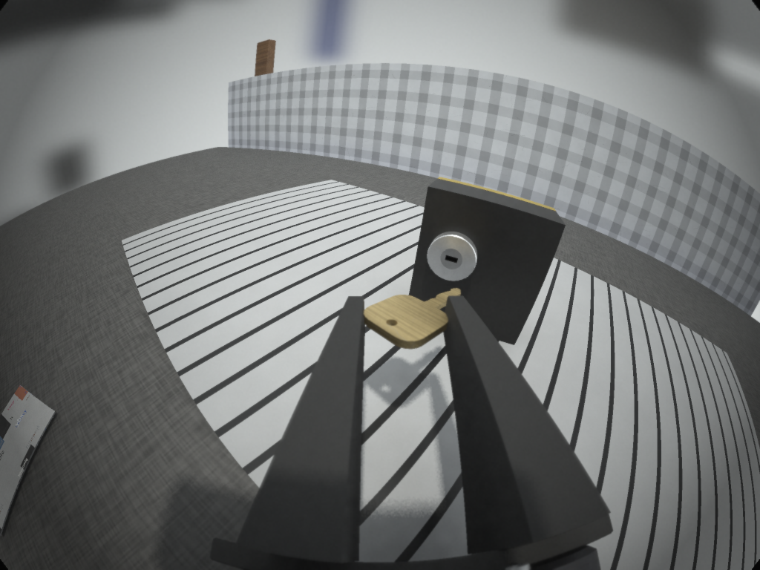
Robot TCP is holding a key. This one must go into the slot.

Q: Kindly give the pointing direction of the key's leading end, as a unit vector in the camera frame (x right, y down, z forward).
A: [0.72, -0.27, 0.65]
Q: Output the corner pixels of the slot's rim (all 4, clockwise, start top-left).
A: (445, 254), (458, 258), (456, 263), (444, 259)
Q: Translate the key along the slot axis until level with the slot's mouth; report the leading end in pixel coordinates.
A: (464, 267)
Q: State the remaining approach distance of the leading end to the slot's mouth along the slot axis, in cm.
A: 2.53 cm
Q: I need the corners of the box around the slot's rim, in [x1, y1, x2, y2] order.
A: [444, 254, 458, 263]
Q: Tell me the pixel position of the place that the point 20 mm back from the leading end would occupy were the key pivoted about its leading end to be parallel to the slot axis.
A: (450, 315)
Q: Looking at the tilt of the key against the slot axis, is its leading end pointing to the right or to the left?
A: Right
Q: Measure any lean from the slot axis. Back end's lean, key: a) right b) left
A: b
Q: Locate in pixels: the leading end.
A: (458, 291)
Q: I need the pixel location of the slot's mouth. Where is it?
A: (451, 259)
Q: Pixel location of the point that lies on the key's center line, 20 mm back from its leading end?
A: (432, 304)
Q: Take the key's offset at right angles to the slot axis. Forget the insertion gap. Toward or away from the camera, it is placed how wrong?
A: Too far away from the camera
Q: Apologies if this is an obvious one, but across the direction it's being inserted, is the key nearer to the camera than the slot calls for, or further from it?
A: further
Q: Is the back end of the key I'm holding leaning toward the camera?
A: Yes.
